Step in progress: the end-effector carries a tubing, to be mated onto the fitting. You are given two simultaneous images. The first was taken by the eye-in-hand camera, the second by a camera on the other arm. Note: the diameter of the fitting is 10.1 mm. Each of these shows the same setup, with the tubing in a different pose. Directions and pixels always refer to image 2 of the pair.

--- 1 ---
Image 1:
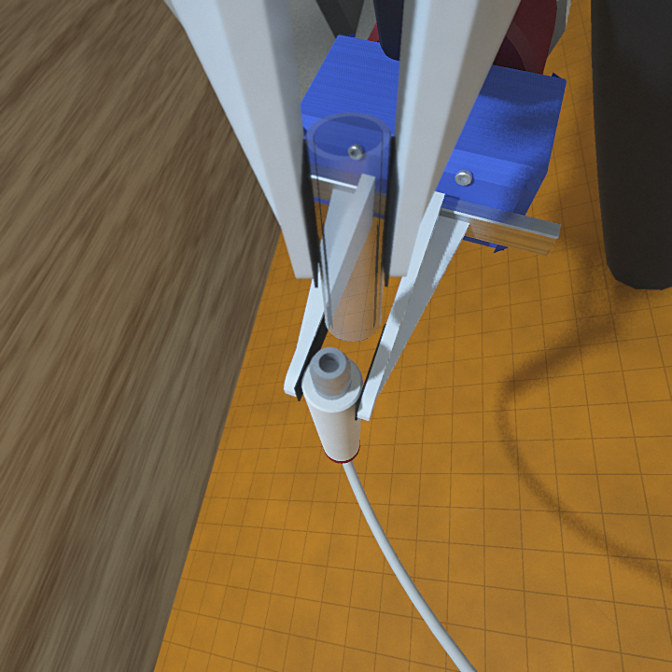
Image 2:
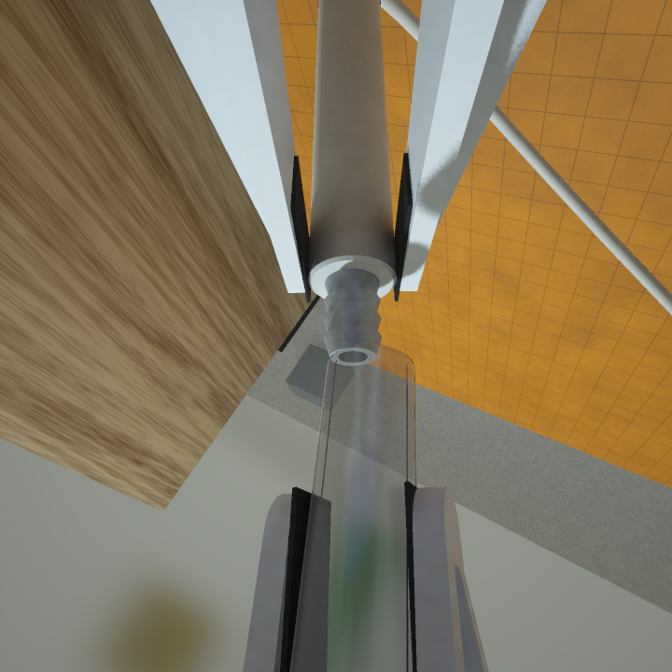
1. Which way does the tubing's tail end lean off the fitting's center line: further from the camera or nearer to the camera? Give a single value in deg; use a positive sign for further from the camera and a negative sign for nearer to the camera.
-11
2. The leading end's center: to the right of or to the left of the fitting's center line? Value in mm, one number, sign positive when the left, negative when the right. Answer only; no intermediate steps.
-2.8
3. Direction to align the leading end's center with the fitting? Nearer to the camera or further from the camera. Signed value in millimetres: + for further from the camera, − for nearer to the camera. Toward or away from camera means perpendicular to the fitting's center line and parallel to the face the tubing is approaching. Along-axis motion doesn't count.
9.7
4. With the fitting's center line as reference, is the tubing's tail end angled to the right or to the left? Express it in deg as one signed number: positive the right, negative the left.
-4
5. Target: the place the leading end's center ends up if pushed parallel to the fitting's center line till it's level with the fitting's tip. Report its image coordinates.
(370, 331)

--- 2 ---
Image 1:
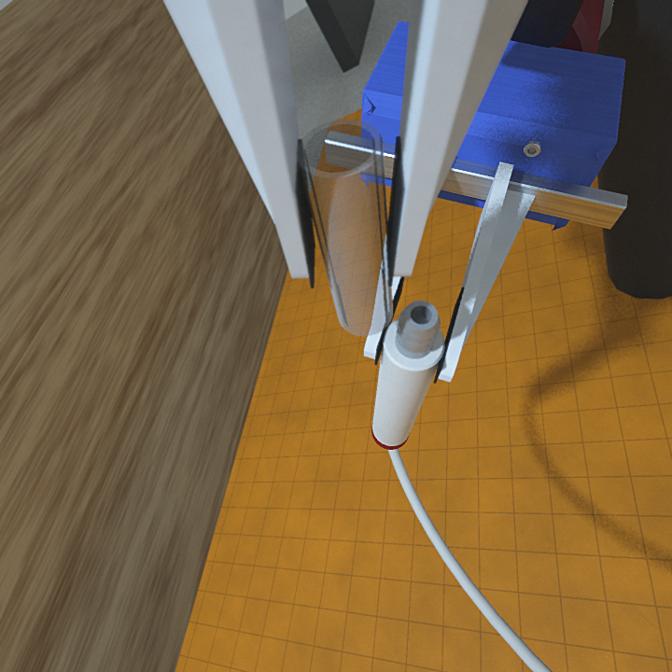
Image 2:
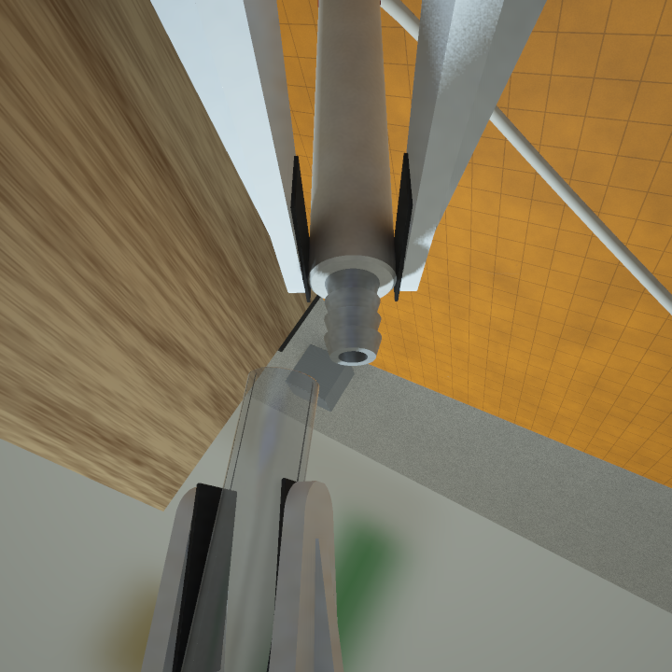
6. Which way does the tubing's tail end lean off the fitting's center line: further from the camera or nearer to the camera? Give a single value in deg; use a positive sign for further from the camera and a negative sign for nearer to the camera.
-1
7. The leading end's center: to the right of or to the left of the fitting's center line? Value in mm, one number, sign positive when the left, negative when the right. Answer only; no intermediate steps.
11.9
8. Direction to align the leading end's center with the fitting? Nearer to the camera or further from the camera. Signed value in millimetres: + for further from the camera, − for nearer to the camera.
-5.9
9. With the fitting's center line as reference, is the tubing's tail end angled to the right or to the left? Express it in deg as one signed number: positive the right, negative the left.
-7
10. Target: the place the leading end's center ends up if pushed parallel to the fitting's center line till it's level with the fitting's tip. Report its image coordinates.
(284, 368)

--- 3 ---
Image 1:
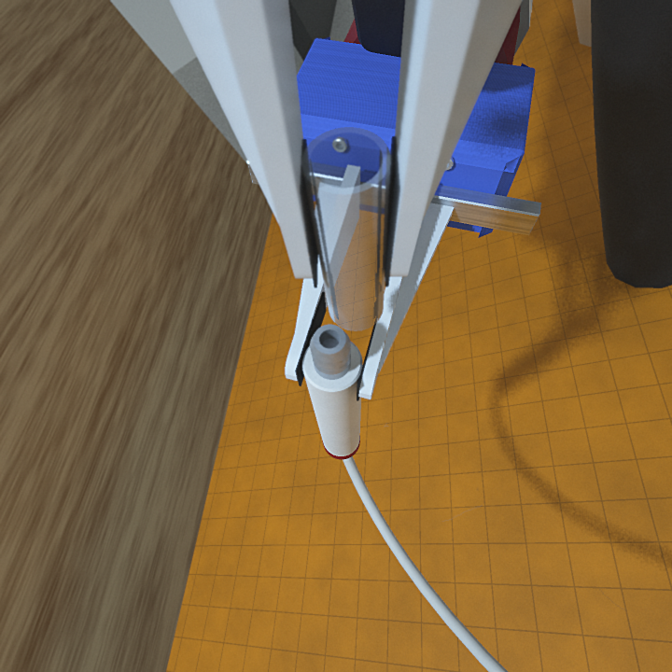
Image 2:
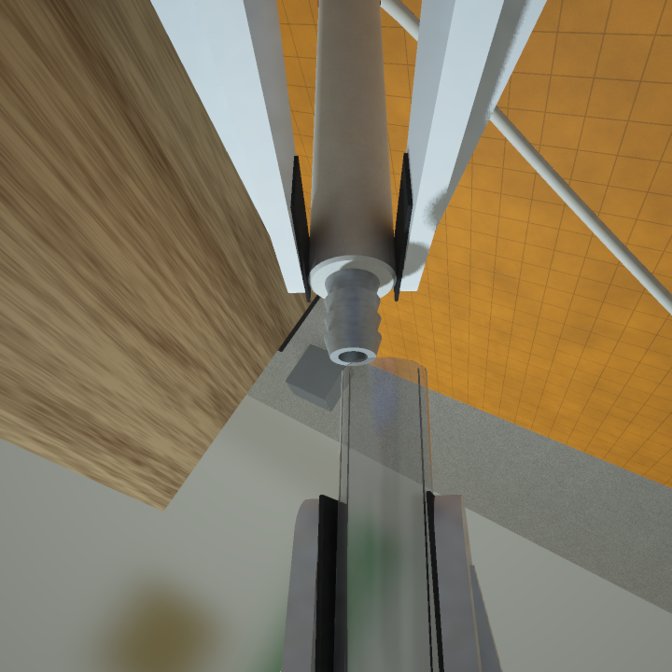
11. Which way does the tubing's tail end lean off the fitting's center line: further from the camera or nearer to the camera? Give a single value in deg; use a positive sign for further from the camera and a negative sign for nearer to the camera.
2
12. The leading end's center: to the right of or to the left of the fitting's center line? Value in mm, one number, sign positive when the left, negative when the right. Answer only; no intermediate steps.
-4.9
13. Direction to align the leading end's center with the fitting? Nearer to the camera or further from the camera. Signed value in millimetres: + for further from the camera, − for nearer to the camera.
7.0
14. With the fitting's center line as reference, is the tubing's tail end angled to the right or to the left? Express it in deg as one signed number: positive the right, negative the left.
-2
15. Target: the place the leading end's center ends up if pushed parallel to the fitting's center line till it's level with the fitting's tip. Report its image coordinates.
(382, 338)

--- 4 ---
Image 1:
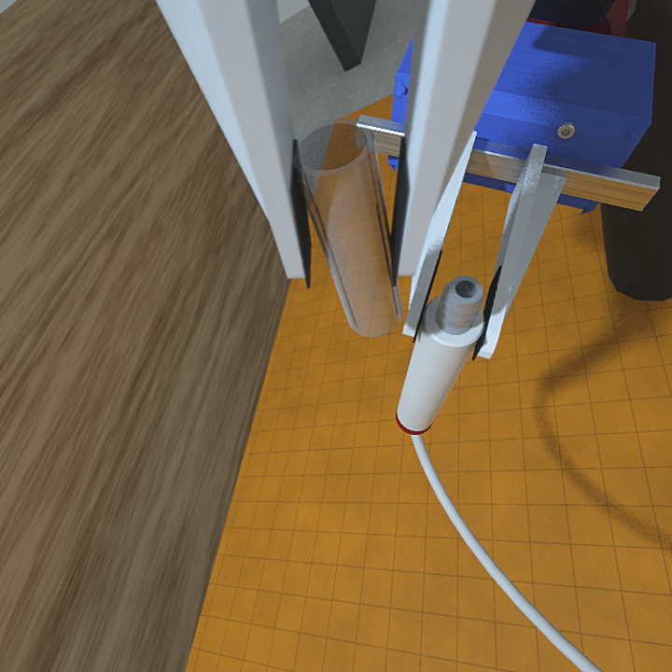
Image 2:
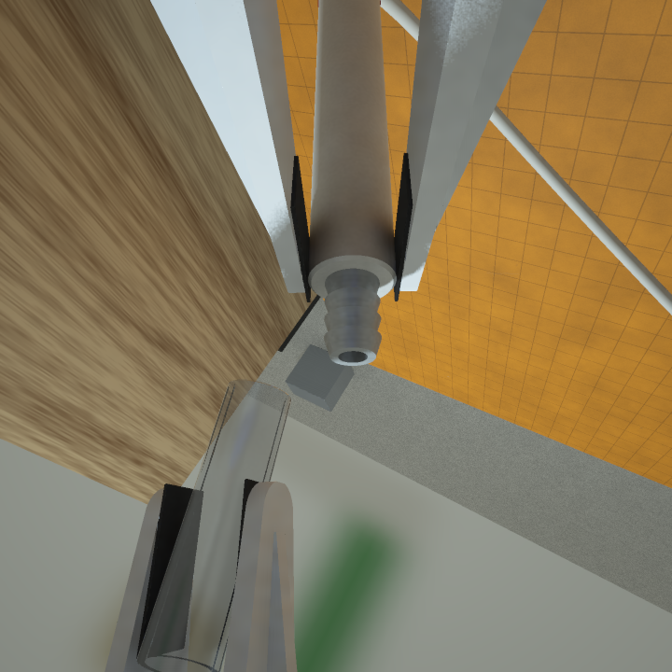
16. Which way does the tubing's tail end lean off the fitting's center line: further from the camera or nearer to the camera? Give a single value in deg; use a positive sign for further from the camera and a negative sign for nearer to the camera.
0
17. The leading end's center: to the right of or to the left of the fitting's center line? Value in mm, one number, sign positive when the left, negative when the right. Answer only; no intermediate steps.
16.6
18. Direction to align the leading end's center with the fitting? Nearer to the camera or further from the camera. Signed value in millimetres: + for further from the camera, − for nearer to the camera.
-16.0
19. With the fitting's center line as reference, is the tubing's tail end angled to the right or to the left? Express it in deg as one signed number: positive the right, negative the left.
-11
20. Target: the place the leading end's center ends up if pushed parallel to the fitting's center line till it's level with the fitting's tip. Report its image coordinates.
(260, 385)

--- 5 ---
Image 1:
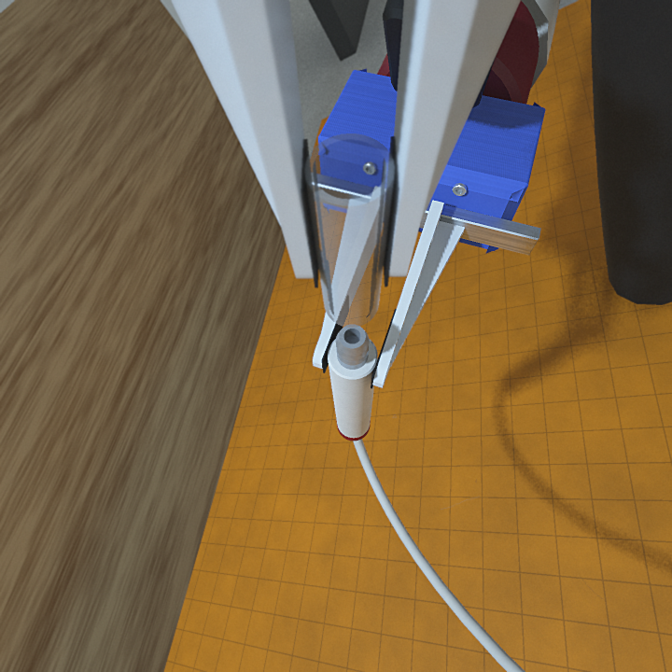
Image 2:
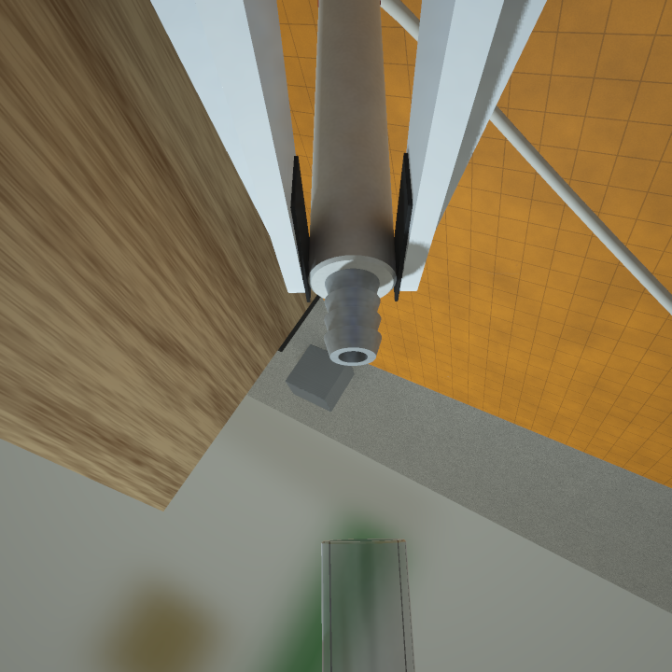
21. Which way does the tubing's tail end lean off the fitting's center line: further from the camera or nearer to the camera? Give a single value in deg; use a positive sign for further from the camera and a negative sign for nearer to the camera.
4
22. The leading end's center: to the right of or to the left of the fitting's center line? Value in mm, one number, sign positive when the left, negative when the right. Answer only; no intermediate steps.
-1.3
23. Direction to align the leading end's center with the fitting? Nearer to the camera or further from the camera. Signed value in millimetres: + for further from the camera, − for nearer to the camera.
-4.1
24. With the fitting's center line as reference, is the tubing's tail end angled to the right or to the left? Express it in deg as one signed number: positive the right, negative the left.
1
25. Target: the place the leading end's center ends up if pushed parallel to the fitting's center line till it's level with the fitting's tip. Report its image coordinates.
(360, 366)

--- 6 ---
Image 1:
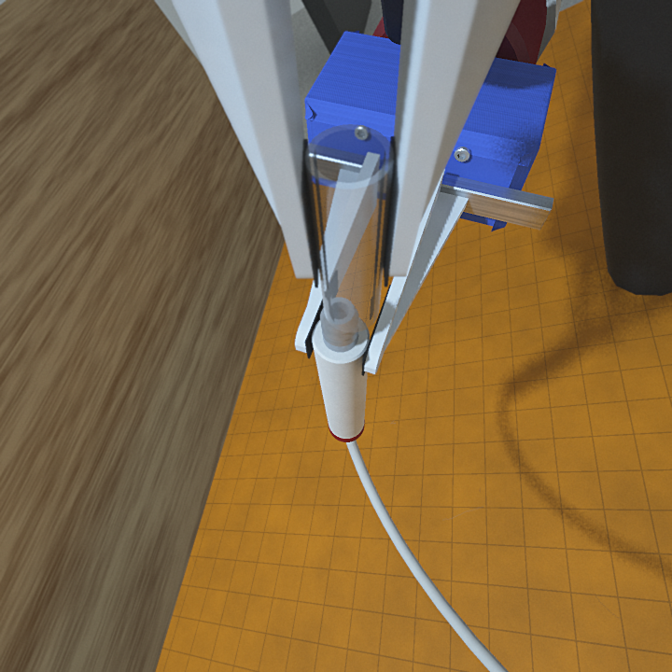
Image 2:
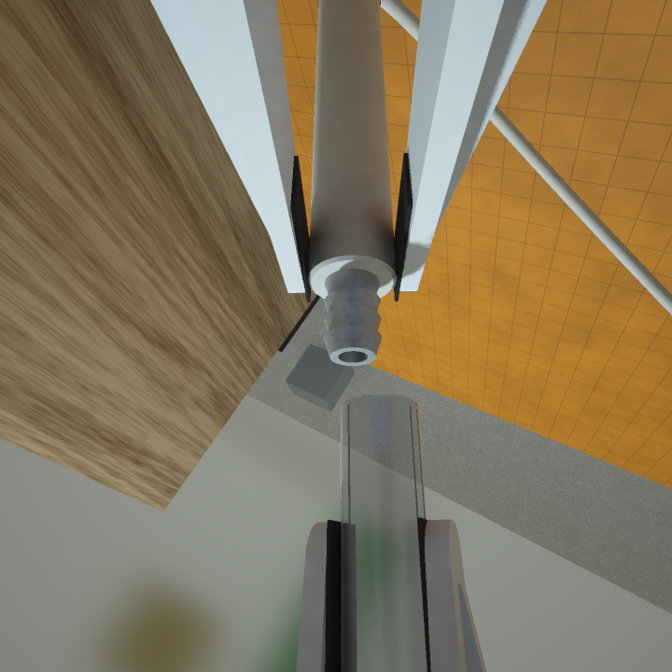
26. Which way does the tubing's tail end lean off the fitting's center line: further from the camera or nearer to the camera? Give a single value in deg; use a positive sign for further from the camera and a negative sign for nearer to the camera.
0
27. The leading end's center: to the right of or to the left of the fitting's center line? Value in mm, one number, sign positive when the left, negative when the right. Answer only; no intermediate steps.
-4.2
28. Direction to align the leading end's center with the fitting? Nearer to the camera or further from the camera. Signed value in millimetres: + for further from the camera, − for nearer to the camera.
-2.8
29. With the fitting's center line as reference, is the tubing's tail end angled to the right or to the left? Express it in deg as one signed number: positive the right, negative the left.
0
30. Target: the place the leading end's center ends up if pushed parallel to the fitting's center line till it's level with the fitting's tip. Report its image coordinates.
(377, 362)
